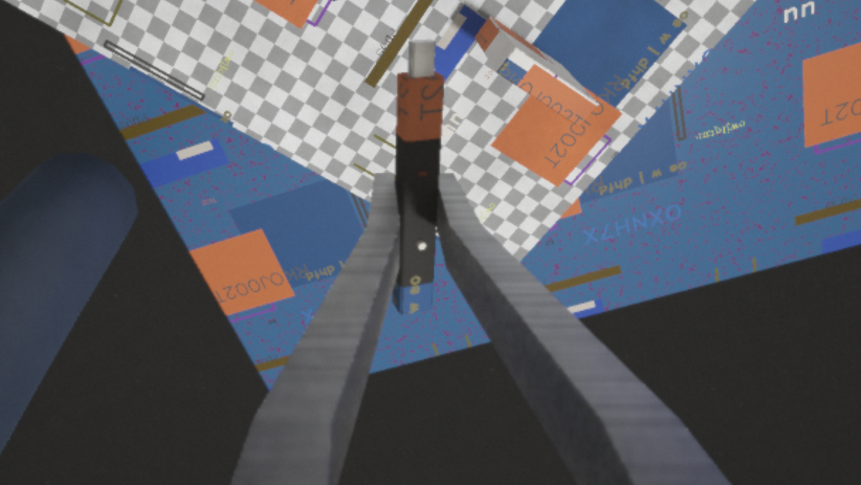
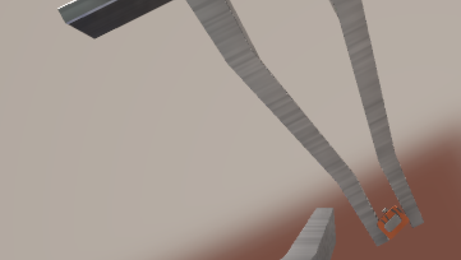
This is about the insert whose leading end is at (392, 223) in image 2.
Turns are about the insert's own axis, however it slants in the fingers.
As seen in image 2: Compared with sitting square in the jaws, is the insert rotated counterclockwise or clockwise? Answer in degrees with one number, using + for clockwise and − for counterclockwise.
-18
